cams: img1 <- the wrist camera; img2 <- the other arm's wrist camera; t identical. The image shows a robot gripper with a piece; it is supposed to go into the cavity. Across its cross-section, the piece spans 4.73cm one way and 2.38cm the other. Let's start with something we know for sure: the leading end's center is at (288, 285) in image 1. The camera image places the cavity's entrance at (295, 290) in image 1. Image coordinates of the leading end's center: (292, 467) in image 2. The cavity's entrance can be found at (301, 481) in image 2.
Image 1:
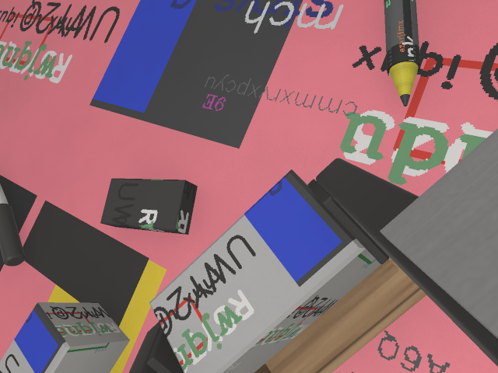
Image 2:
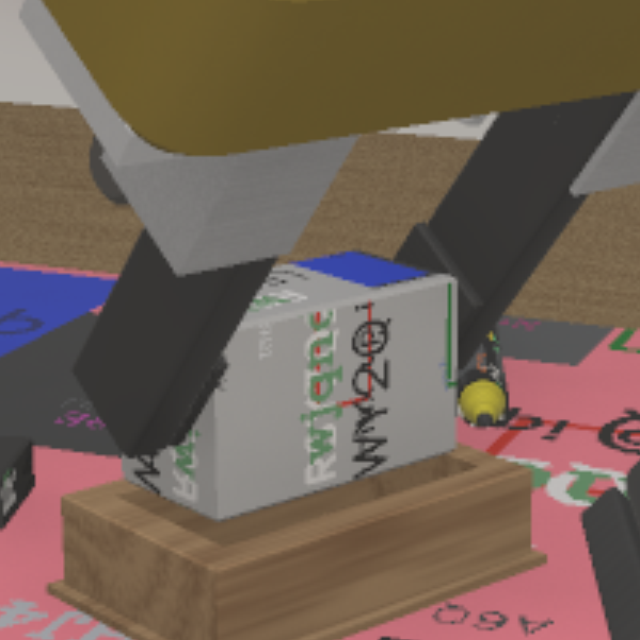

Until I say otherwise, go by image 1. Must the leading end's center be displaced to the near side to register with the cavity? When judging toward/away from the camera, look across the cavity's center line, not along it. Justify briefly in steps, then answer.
Image 1: leading end at (288, 285), cavity at (295, 290)
Image 2: leading end at (292, 467), cavity at (301, 481)
Let g be the gap along the axis, d the offset away from image 1's camera, and s the offset downward in image 1
s ≈ -1.2 mm
In image 1 it looks 1.9 mm out along the axis: 0.32 g + 0.95 d + 0.02 s = 1.9
In image 2 it looks 2.1 mm out along the axis: 0.94 g + 0.04 d - 0.35 s = 2.1
Solving: g = 1.7 mm, d = 1.4 mm
Final answer: Yes
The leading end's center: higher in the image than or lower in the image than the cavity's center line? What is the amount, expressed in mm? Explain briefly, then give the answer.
Leading end at (288, 285), cavity at (295, 290)
Gap along the axis ≈ 1.8 mm
Pushed straight in, it lands at (290, 285)
Its miss has a component of 4.3 px toward the top of the picture
Scale that way ≈ 3.58 px/mm
Offset = 4.3 / 3.58 = 1.2 mm
Final answer: Higher, 1.2 mm
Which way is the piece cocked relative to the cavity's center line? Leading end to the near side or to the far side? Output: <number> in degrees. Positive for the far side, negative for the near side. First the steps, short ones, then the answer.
If it were straight, the piece would be seen about 19° from end-on
It's seen about 20° from end-on
Its back end leans 20 - 19 = 1° to the far side, so its leading end points to the near side
Final answer: -1
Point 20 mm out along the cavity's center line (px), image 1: (268, 287)
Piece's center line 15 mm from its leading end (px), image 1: (268, 282)
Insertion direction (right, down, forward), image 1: [0.43, 0.28, 0.86]
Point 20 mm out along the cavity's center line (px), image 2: (300, 358)
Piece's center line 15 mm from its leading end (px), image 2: (292, 376)
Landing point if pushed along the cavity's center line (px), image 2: (293, 478)
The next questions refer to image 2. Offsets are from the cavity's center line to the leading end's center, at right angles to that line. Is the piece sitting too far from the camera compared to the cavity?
Yes
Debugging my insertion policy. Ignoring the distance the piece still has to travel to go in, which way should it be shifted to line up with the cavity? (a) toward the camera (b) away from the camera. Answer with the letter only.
a
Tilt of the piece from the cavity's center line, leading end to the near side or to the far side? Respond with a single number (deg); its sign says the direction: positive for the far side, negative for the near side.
0
